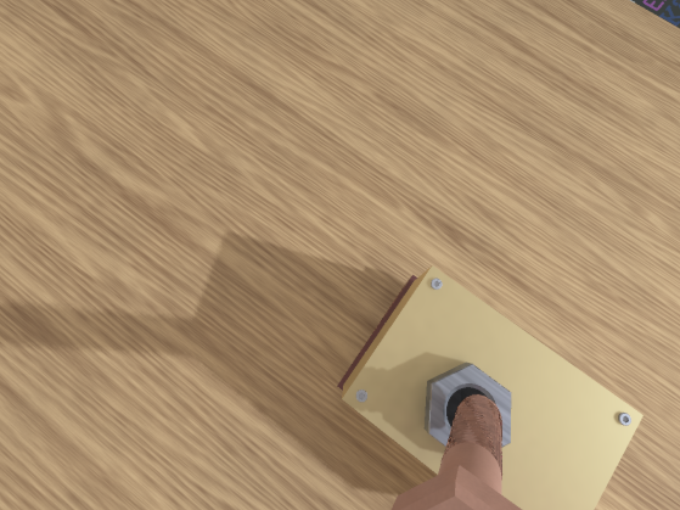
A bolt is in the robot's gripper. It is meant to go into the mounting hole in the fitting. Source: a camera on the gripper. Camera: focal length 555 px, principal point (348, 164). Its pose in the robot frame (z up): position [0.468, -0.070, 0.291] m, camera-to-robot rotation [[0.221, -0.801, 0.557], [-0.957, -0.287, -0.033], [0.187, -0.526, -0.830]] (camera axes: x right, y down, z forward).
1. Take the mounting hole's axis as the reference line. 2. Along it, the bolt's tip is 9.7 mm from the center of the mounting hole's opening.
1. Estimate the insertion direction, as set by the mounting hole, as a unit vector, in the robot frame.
[0.29, -0.12, -0.95]
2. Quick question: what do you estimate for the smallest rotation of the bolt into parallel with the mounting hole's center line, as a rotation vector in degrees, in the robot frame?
[13, 11, 3]
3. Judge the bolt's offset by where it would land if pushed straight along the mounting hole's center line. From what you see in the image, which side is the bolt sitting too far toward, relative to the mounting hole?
The right
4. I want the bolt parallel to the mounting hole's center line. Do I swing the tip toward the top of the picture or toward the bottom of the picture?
Down
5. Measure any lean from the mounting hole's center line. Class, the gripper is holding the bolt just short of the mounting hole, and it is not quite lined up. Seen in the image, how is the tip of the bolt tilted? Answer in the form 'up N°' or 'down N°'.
up 7°
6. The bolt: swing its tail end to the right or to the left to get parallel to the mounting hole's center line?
Right
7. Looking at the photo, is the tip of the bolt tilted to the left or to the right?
To the right.
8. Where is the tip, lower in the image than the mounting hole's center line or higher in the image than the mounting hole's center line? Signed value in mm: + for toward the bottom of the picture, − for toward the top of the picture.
0.5
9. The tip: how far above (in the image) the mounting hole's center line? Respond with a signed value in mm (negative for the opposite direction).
-0.5
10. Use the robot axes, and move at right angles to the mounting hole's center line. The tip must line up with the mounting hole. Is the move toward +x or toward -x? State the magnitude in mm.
0.3 mm +x
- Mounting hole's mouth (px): (470, 413)
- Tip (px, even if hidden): (478, 418)
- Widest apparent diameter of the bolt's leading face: 46 px
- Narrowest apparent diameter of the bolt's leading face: 41 px
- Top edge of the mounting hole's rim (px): (469, 387)
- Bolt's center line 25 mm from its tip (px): (475, 440)
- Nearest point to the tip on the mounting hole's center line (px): (476, 416)
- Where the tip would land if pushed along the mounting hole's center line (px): (473, 414)
